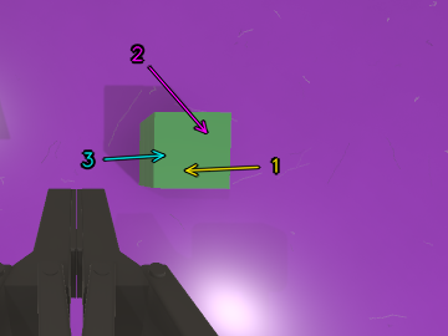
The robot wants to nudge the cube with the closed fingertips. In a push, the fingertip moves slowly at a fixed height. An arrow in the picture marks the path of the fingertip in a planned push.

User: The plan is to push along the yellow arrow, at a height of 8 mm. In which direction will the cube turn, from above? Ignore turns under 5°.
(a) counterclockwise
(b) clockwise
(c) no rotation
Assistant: b
